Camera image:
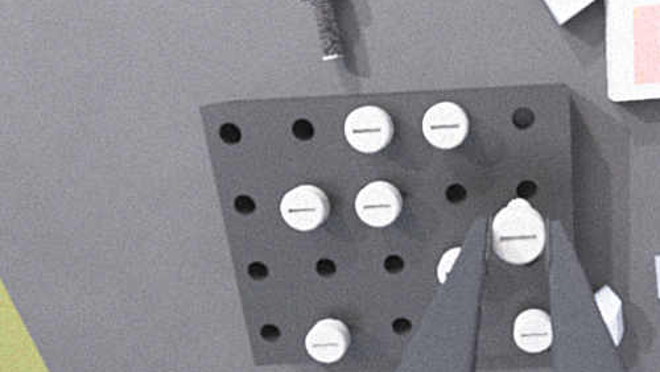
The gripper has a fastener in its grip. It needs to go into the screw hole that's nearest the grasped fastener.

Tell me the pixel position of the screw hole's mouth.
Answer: (527, 190)
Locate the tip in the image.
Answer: (519, 211)
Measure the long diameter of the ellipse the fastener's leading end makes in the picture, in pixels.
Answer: 24
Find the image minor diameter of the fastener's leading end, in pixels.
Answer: 23
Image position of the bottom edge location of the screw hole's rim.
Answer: (527, 201)
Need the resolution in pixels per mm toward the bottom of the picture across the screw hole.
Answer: 2.6
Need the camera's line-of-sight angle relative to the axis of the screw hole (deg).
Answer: 13
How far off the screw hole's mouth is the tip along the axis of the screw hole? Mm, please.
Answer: Hard to tell from nearly end-on: about 18 to 42 mm. A look from the side would settle it.
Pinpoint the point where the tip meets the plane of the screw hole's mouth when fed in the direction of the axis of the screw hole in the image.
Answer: (520, 185)
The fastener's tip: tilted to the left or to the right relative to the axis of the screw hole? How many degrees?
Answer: 0°
